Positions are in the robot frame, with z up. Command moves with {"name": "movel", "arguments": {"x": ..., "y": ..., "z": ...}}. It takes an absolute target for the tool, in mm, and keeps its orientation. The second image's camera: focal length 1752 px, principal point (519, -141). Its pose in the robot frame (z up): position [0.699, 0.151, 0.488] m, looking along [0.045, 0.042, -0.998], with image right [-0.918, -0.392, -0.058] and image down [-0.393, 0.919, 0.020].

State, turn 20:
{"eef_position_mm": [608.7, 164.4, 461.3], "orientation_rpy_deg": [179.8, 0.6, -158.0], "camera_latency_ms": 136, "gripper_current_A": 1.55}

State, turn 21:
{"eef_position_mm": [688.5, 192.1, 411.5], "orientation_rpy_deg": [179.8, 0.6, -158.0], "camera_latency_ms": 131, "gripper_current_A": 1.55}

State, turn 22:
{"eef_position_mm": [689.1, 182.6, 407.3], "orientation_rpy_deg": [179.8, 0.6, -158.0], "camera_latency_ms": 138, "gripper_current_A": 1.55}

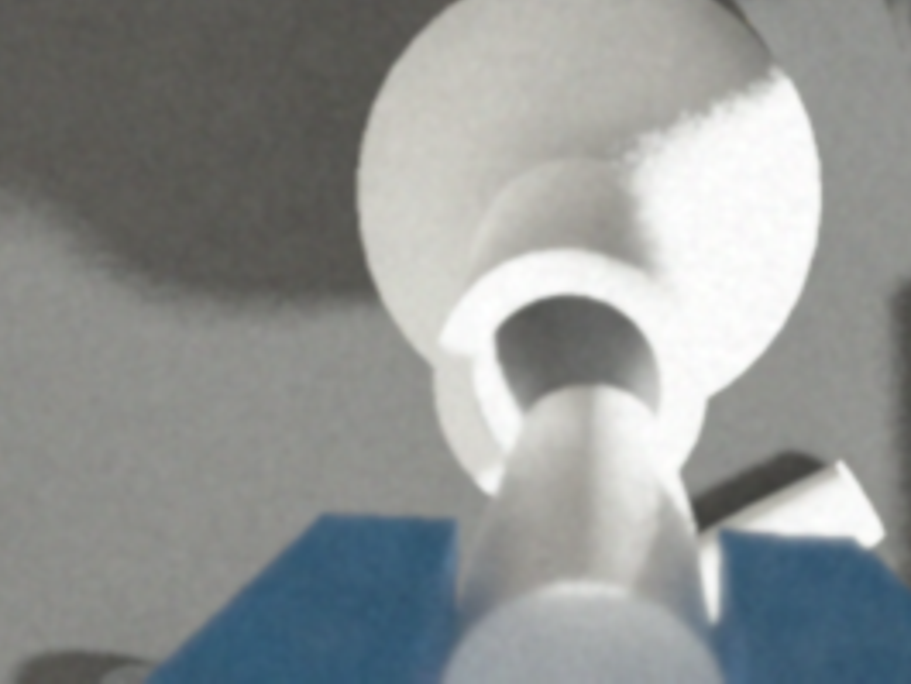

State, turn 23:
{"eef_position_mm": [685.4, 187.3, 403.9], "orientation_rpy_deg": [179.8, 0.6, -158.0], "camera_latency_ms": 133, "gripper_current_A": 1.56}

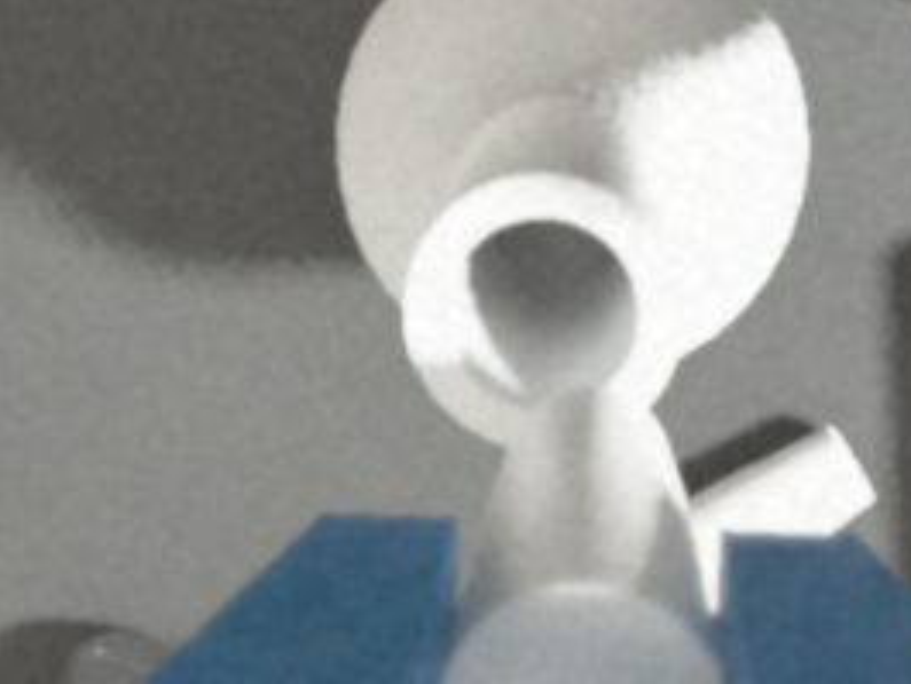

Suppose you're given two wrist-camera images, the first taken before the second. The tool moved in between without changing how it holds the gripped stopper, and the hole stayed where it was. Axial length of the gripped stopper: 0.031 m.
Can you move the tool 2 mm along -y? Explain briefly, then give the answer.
Now at [685.4, 187.3, 403.9]
Move by [0.0, -2.0, 0.0]
x: 685.4 + 0.0 = 685.4
y: 187.3 - 2.0 = 185.3
z: 403.9 + 0.0 = 403.9
So: {"name": "movel", "arguments": {"x": 685.4, "y": 185.3, "z": 403.9}}
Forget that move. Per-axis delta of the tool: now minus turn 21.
[-3.1, -4.8, -7.6]
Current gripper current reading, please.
1.56 A
